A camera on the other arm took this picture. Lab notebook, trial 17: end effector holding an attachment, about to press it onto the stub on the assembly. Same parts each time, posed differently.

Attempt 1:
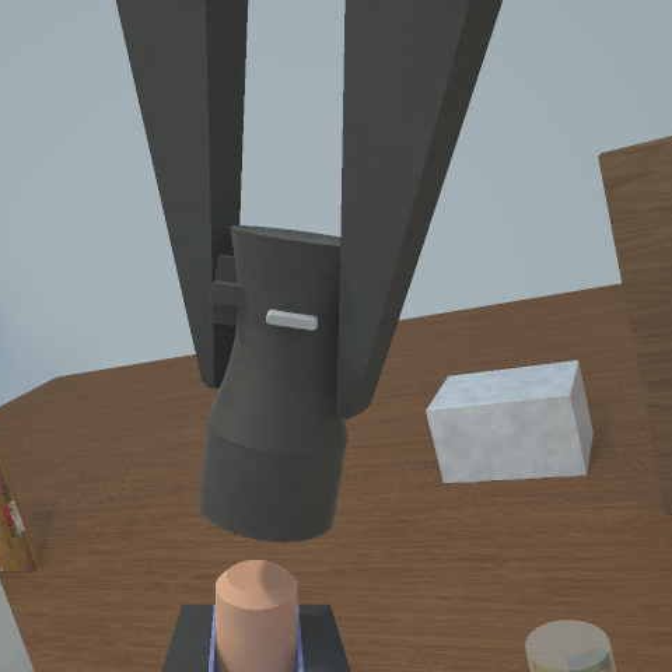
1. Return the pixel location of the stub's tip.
(256, 575)

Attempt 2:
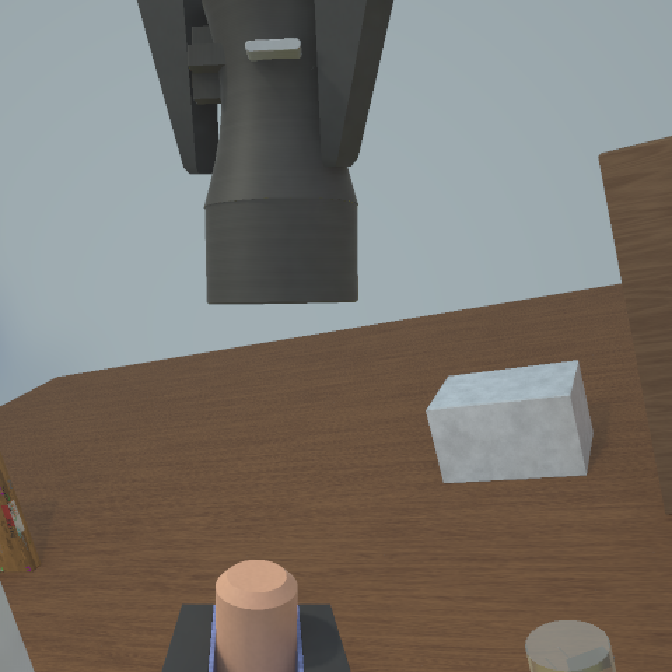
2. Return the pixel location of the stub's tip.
(256, 575)

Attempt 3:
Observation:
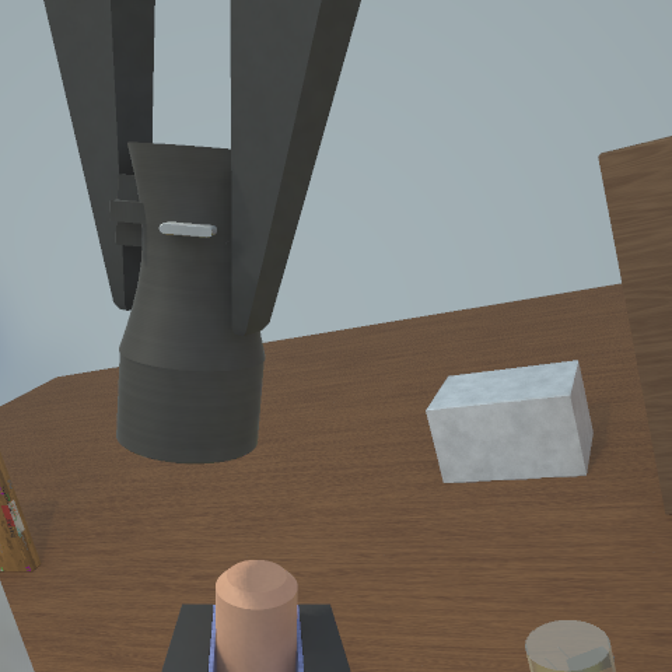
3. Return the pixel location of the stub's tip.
(256, 575)

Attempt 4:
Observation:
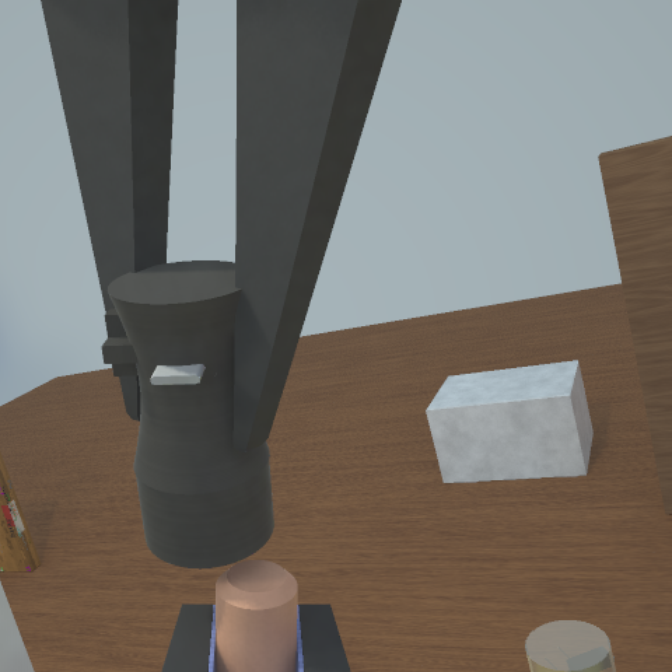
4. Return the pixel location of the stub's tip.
(256, 575)
